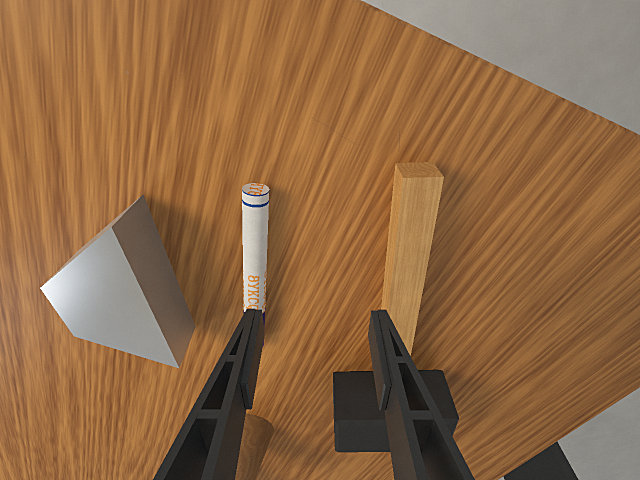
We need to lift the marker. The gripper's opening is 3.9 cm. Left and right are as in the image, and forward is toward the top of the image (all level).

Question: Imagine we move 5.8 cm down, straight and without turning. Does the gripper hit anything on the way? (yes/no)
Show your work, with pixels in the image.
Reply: Path of the gripper's tip: [316, 322] to [317, 236]
Height above the table: 10.6 cm to 4.8 cm
Nothing is in the way.
Answer: no

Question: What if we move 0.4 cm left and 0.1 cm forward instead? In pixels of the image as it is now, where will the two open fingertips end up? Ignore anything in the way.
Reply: [253, 319] and [359, 320]

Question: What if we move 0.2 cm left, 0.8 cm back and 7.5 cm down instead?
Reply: [280, 231] and [349, 231]

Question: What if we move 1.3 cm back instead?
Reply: [266, 344] and [366, 345]

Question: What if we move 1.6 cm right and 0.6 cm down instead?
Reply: [306, 310] and [408, 311]

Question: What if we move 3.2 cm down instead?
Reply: [272, 268] and [359, 268]

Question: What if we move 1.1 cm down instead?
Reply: [267, 300] and [365, 301]

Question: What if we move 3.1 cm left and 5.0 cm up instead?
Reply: [110, 472] and [268, 473]

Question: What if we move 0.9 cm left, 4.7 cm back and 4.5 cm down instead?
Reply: [266, 318] and [336, 319]
